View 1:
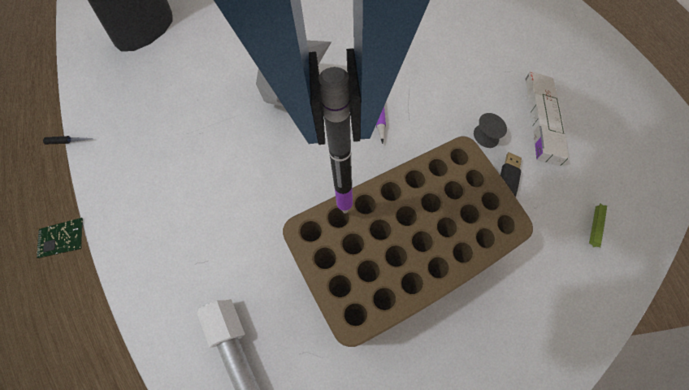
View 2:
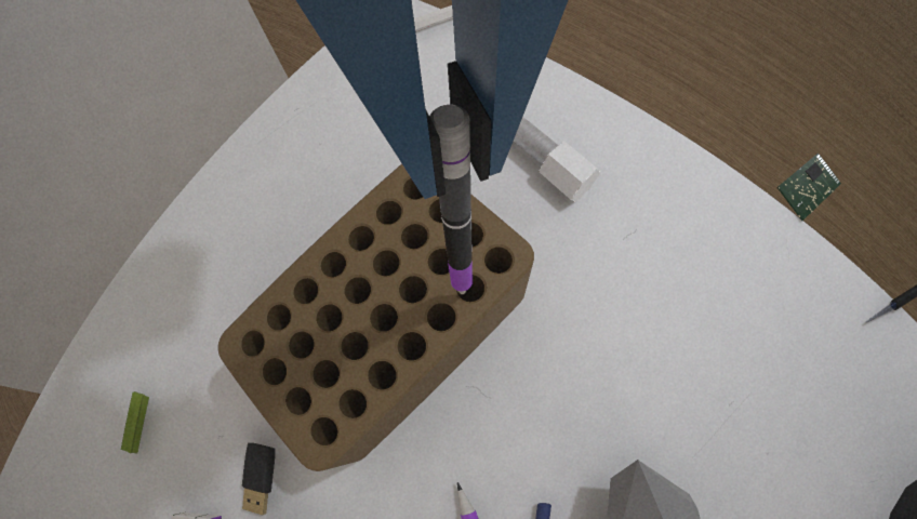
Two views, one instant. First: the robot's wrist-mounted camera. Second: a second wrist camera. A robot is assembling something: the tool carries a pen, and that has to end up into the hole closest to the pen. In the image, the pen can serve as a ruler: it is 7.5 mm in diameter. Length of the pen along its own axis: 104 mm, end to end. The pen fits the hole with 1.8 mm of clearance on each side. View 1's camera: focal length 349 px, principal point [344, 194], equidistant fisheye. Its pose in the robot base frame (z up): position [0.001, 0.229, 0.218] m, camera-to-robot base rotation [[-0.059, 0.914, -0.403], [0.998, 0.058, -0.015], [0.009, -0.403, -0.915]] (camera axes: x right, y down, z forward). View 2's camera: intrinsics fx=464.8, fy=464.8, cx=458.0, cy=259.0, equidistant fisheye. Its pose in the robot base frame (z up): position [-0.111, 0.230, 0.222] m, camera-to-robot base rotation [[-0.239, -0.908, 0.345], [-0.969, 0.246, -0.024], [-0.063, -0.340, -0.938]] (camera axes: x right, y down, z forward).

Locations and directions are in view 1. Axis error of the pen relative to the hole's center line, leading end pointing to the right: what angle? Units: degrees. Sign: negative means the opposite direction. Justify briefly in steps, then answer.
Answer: Leading end at [345, 213]
50 mm back along its center line: [341, 170]
If it were straight, that would be at [347, 167]
The difference has a component of 5.4 px to the left
At about 2.63 px/mm, that's 5.4 / 2.63 = 2.1 mm
Its back end leans asin(2.1 / 50) = 2° that way, so its leading end points to the right
=> 2

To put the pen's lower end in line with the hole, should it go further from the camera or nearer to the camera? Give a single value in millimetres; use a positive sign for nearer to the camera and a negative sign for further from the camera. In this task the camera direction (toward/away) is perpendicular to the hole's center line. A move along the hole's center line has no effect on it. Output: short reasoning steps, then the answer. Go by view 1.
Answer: View 1: leading end at [345, 213], hole at [338, 217]
View 2: leading end at [462, 294], hole at [470, 287]
Let g be the gap along the axis, d the offset away from view 1's camera, and s the offset to the right in view 1
s ≈ 3.7 mm
In view 1 it looks 1.6 mm out along the axis: 0.34 g + 0.94 d - 0.03 s = 1.6
In view 2 it looks -2.2 mm out along the axis: 0.29 g - 0.94 d - 0.17 s = -2.2
Solving: g = 0.2 mm, d = 1.7 mm
=> 1.7

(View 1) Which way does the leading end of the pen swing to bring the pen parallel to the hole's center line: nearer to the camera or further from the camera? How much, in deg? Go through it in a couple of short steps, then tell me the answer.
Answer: If it were straight, the pen would be seen about 21° from end-on
It's seen about 19° from end-on
Its back end leans 21 - 19 = 2° nearer to the camera, so its leading end points further from the camera
=> 2 degrees nearer

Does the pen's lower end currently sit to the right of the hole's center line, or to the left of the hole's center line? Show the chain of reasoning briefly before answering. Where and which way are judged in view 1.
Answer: Leading end at [345, 213], hole at [338, 217]
Gap along the axis ≈ 0.2 mm
Pushed straight in, it lands at [345, 213]
Its miss has a component of 7.1 px to the right
Scale that way ≈ 1.95 px/mm
Offset = 7.1 / 1.95 = 3.6 mm
=> right
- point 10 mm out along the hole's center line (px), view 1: [338, 209]
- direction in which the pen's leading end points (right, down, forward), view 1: [0.03, 0.38, 0.93]
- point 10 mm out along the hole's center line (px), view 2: [469, 279]
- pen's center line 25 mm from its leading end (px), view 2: [460, 271]
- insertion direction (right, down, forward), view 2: [0.06, 0.34, 0.94]
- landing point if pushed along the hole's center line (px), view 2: [462, 294]

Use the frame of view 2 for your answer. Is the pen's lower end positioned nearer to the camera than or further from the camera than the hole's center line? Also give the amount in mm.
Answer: 2.3 mm nearer
